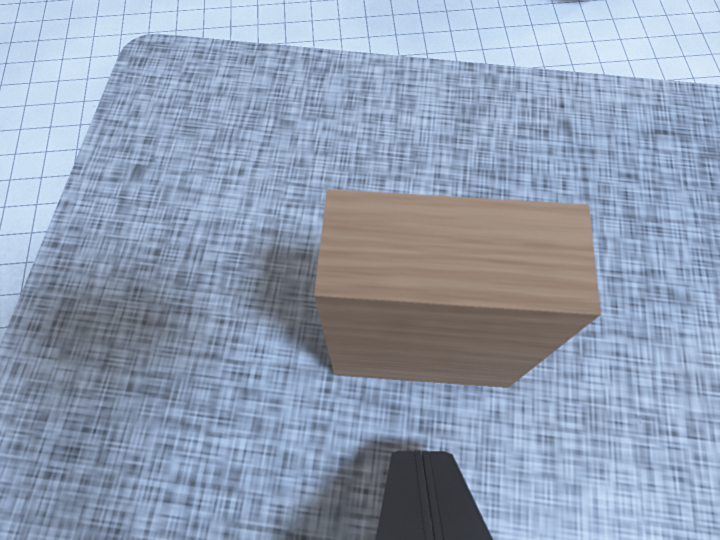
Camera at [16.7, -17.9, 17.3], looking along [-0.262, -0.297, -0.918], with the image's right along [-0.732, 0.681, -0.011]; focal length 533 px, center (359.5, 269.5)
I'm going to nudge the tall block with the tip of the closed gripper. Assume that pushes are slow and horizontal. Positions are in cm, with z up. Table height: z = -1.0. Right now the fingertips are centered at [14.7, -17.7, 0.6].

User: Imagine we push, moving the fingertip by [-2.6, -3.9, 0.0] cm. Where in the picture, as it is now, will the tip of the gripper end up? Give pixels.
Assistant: [392, 309]

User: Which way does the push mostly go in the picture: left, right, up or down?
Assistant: up

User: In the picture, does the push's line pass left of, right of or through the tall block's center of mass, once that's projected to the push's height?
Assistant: Left of it

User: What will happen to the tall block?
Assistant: It slides, and turns clockwise by about 25° (seen from above).

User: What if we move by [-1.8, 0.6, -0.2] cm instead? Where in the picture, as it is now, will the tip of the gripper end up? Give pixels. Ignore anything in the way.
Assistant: [477, 429]
